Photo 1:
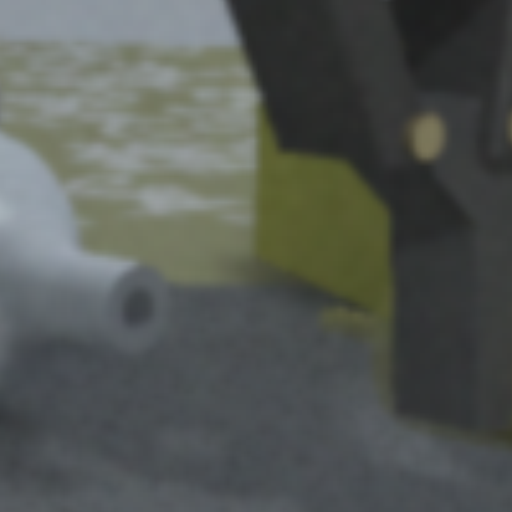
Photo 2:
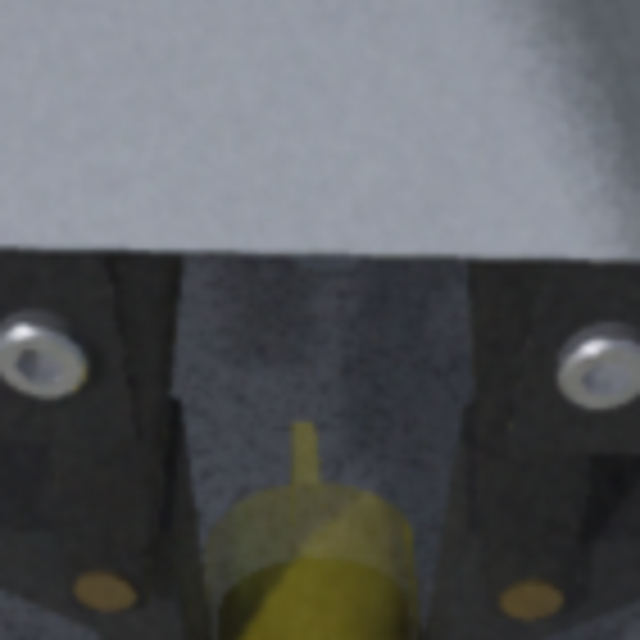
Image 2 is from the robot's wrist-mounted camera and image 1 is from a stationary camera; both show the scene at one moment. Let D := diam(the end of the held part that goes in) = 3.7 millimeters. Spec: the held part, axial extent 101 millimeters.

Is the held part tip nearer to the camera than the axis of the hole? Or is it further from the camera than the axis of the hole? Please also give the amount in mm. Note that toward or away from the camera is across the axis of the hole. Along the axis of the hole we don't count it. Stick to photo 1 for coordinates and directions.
Nearer, 3.8 mm
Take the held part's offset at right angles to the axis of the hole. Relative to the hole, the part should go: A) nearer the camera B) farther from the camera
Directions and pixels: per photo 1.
B
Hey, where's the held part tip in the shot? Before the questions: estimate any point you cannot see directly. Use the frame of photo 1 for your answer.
(326, 320)
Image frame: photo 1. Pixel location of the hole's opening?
(138, 309)
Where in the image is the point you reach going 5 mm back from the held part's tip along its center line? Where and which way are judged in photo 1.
(357, 326)
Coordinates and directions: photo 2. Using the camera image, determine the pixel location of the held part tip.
(303, 430)
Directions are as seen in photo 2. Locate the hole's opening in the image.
(325, 232)
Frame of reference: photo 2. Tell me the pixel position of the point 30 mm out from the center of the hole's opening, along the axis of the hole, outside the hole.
(327, 409)
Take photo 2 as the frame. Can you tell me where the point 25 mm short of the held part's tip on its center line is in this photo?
(313, 617)
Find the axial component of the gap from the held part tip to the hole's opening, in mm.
37.1 mm
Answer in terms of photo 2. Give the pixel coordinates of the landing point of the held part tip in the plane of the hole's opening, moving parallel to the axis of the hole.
(303, 204)
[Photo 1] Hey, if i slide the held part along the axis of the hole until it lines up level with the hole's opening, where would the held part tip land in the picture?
(123, 280)
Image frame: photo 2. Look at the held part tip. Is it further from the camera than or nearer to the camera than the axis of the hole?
Nearer
